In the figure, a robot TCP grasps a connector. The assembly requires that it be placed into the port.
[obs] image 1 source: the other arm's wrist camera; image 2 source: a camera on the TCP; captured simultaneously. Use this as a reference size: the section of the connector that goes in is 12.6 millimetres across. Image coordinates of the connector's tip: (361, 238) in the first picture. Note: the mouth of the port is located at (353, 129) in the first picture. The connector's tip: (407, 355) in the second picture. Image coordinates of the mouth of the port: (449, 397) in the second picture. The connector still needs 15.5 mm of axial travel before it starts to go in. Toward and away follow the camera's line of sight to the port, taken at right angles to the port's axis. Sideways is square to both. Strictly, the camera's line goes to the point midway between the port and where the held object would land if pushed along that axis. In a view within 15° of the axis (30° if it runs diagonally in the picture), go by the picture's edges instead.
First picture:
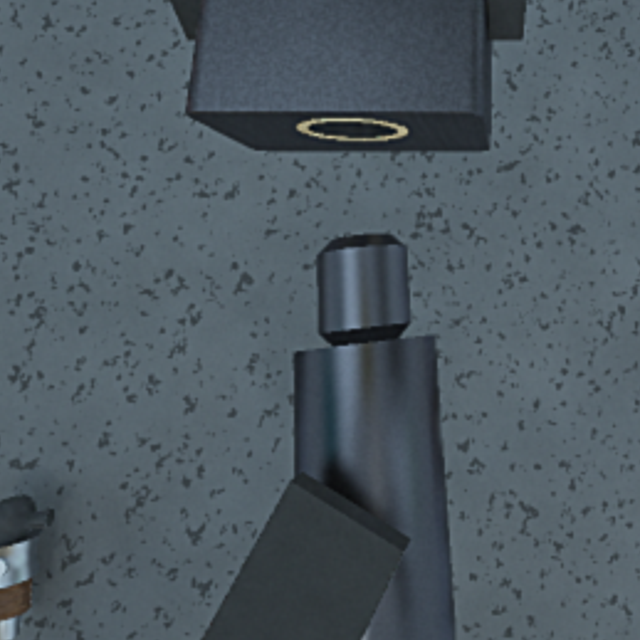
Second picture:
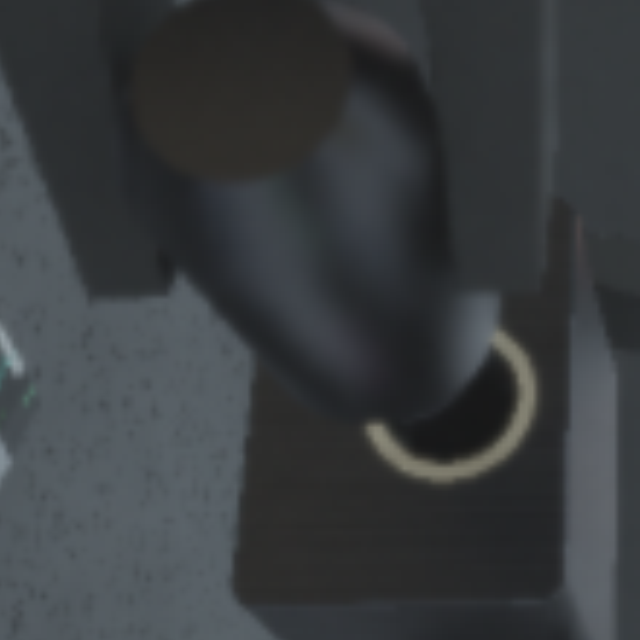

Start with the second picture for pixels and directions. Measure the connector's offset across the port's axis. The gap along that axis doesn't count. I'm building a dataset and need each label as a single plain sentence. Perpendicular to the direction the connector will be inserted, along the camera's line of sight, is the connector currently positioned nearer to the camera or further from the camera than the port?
It is positioned nearer to the camera.
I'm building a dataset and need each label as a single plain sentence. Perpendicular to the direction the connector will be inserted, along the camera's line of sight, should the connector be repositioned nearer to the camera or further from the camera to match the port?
It should be repositioned further from the camera.
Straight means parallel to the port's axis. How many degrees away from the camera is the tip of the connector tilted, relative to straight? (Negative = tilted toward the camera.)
7°
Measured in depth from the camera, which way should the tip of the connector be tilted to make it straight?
Toward the camera
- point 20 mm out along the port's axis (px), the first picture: (342, 270)
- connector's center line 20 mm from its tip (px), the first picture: (367, 390)
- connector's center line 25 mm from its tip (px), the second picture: (349, 259)
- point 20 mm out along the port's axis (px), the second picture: (407, 310)
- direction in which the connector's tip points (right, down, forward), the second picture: [0.01, 0.31, 0.95]
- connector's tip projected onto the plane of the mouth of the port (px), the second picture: (440, 419)
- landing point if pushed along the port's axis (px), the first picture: (368, 130)
